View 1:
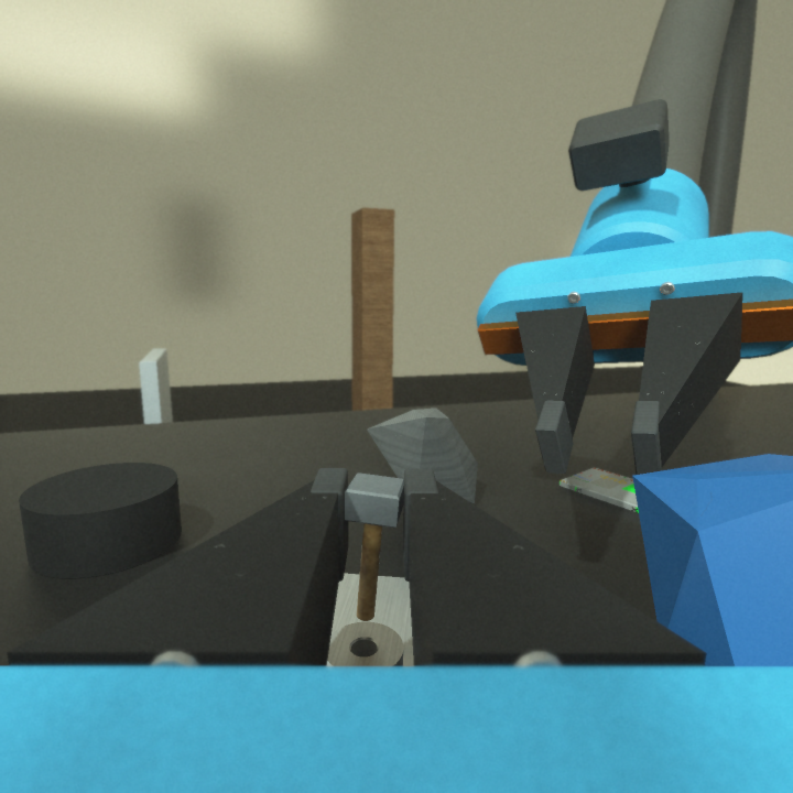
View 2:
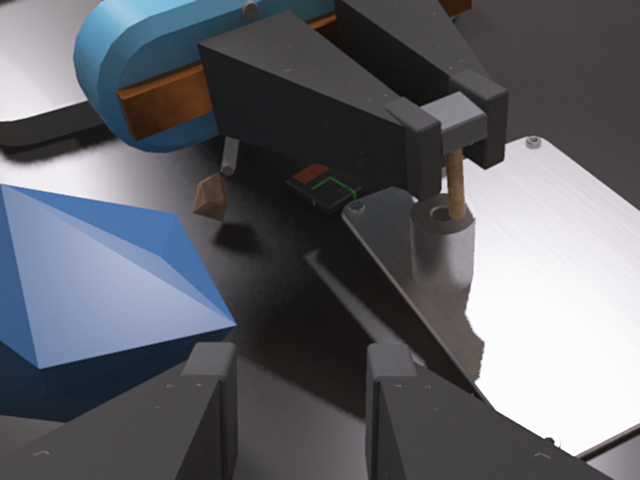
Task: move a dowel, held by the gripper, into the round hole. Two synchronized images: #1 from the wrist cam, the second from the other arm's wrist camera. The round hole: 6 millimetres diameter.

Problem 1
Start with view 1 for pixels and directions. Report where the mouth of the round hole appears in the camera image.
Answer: [364, 646]

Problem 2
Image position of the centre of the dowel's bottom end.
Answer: [365, 616]

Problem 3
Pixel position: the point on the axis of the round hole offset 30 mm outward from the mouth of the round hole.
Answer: [364, 524]

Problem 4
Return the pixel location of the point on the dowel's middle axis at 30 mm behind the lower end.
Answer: [375, 498]

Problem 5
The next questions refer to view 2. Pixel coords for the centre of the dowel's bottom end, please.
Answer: [457, 214]

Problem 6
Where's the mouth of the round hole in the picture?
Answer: [442, 213]

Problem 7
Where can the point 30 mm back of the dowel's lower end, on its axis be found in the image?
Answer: [451, 122]

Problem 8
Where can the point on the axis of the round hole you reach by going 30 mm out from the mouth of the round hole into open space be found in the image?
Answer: [442, 120]

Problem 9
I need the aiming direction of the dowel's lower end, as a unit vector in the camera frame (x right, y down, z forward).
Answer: [0.16, 0.71, 0.69]

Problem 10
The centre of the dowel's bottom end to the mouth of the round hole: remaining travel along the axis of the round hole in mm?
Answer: 3 mm

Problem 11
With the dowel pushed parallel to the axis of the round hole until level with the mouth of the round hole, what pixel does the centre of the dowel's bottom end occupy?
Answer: [457, 224]

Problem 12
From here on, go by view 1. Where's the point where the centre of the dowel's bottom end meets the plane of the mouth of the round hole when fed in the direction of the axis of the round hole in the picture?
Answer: [365, 629]

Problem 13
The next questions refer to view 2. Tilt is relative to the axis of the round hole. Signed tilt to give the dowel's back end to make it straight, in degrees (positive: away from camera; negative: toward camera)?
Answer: +3.2°

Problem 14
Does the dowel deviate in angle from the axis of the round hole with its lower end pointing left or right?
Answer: right

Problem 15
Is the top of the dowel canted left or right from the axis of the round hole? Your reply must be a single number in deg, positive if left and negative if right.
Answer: 3.1

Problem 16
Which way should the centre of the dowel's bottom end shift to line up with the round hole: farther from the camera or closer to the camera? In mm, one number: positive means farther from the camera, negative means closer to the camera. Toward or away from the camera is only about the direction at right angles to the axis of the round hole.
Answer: 5

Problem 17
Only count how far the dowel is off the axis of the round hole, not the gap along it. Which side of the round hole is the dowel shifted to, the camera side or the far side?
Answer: The camera side, 5 mm.

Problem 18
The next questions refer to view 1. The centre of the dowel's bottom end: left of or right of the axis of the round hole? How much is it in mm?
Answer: 0 mm
